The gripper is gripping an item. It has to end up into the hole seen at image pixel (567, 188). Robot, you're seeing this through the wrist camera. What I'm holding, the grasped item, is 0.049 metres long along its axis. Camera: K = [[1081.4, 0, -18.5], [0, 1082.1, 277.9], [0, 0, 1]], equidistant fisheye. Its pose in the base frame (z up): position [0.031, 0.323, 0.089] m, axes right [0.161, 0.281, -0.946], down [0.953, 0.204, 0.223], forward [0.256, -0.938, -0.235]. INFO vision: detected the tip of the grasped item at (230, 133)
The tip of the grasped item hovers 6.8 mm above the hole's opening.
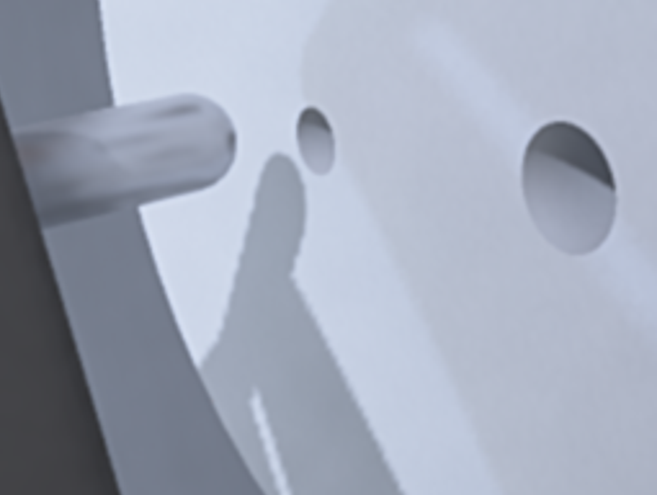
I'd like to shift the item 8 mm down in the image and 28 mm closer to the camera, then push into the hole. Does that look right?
No. Tilt the item's back end 2° closer to the camera, pivoting on its tip. Then make that move, and slide it straight in.
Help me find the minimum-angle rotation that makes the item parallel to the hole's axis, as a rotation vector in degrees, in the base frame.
[-2, -2, 0]
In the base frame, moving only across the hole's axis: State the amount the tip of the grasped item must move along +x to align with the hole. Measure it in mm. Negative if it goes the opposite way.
2
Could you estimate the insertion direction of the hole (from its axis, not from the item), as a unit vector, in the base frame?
[0.00, 0.00, -1.00]
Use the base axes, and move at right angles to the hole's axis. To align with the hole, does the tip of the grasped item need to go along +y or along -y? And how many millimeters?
29 mm +y
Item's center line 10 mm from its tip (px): (112, 159)
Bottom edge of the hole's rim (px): (579, 255)
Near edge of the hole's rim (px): (614, 182)
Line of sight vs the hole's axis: 45°
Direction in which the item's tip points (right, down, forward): [0.95, -0.24, 0.20]
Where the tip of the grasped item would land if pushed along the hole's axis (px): (303, 118)
